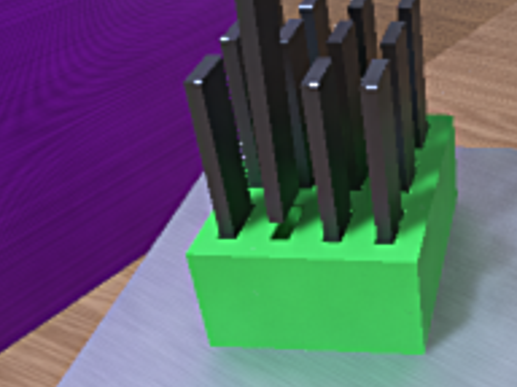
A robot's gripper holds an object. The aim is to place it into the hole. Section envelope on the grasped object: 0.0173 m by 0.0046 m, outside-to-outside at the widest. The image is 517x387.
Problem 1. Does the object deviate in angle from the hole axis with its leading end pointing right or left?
Left
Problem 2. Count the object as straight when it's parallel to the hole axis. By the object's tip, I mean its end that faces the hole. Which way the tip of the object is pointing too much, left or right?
It points too much to the left.
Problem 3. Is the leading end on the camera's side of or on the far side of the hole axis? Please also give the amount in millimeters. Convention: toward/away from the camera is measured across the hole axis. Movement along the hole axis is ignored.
0.1 mm to the far side
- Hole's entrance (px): (287, 222)
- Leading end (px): (284, 207)
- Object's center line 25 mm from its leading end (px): (274, 133)
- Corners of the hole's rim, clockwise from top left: (286, 205), (303, 206), (288, 240), (269, 239)
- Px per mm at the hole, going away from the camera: 1.8
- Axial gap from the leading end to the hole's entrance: 5.6 mm
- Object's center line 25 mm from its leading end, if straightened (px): (271, 133)
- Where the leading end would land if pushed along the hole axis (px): (287, 222)
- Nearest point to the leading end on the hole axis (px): (284, 207)
